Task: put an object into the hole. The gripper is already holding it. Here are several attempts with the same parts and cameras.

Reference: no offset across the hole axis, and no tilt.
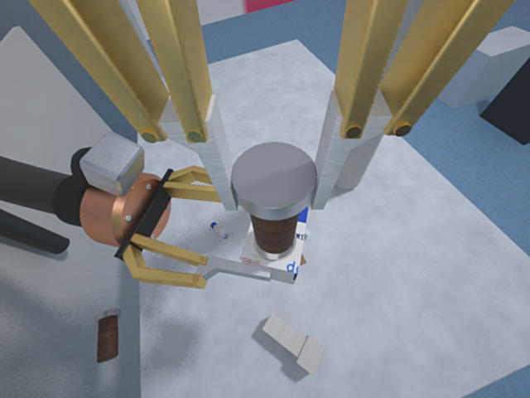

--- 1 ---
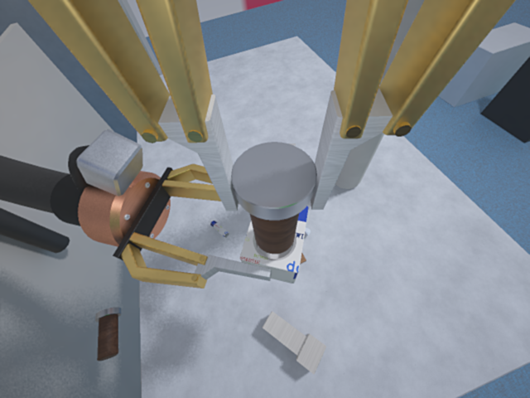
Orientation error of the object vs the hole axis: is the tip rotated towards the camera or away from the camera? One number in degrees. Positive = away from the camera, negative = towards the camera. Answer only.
-0.5
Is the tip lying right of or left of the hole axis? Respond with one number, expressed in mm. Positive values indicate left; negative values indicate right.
0.0
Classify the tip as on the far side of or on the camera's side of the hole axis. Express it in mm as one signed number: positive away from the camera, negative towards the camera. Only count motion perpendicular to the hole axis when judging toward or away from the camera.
0.0
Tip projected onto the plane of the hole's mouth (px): [274, 239]
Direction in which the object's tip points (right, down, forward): [0.04, 0.54, 0.84]

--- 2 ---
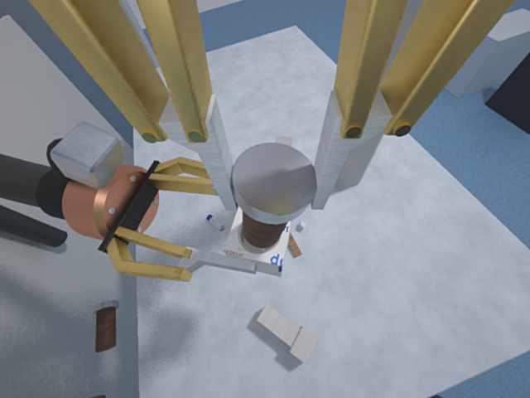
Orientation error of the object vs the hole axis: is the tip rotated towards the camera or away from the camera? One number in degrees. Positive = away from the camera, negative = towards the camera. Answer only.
4.7
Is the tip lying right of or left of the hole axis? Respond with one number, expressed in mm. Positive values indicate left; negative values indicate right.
-2.3
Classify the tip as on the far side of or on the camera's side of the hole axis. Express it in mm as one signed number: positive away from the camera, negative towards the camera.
0.7
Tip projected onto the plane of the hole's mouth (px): [262, 230]
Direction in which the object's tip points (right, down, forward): [-0.10, 0.46, 0.88]

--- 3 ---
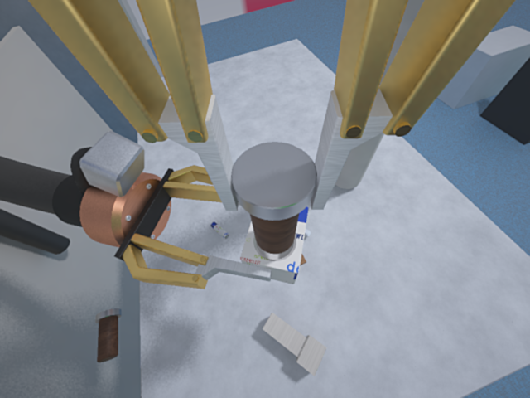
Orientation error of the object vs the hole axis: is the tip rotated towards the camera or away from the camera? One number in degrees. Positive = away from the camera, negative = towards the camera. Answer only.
0.1
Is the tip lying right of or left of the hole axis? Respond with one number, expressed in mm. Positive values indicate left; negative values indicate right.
0.0
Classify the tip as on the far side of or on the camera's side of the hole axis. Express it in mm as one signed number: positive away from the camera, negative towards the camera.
0.1
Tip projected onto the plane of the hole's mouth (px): [274, 239]
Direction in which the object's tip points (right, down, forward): [0.04, 0.54, 0.84]

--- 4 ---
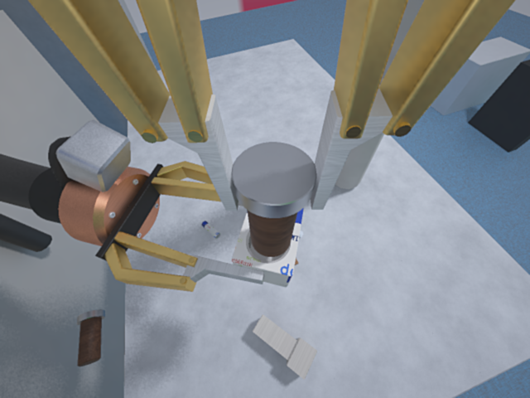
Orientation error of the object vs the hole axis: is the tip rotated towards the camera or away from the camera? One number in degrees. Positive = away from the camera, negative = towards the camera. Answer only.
-2.7
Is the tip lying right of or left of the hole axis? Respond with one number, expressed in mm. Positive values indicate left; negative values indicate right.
-1.9
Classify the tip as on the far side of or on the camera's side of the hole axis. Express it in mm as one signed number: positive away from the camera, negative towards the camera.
1.1
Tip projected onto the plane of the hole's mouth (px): [270, 239]
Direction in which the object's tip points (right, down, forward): [0.00, 0.58, 0.82]

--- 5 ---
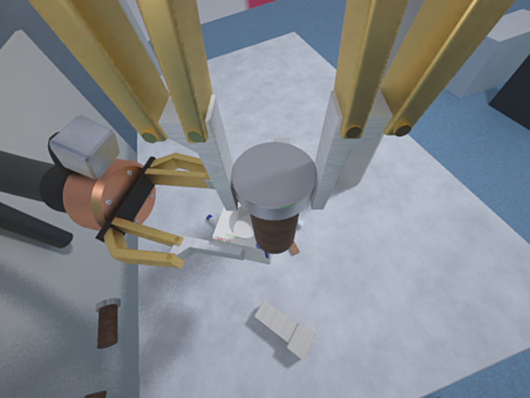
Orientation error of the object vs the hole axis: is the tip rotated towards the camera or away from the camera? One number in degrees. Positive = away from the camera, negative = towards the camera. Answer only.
-0.2
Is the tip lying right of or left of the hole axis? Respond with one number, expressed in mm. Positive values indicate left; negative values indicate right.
-18.8
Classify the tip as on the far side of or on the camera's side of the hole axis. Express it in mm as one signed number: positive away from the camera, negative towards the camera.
-20.7
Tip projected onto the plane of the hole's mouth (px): [274, 236]
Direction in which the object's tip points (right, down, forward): [0.04, 0.54, 0.84]

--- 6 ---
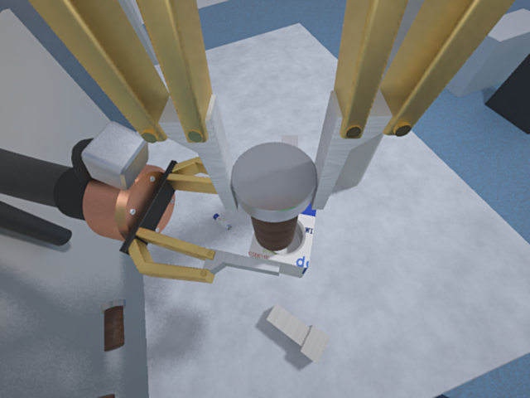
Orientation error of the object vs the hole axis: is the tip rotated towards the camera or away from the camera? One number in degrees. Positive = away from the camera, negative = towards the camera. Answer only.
0.0
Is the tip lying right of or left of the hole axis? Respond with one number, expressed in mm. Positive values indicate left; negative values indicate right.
7.0
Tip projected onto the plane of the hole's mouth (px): [274, 233]
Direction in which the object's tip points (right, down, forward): [0.04, 0.50, 0.87]

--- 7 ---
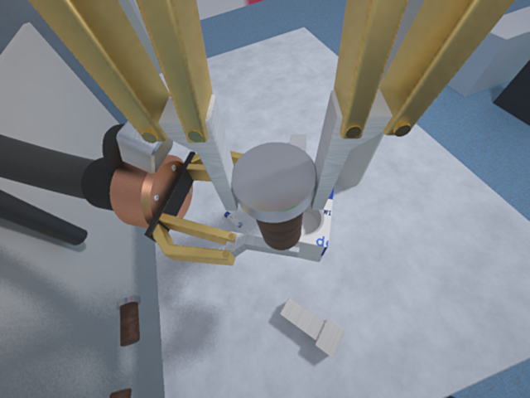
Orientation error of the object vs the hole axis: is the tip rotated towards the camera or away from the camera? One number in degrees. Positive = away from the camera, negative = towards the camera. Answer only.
2.4
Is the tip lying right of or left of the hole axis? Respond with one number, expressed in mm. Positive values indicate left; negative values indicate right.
15.3
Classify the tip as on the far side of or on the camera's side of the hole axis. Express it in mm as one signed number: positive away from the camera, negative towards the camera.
-15.7
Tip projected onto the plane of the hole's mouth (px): [281, 232]
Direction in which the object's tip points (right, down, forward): [0.12, 0.49, 0.87]
